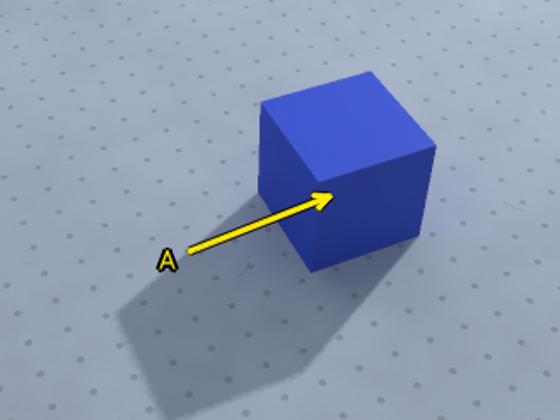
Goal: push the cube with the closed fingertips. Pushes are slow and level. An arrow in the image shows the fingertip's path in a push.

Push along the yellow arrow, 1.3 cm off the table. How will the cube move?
It slides along with almost no turn.
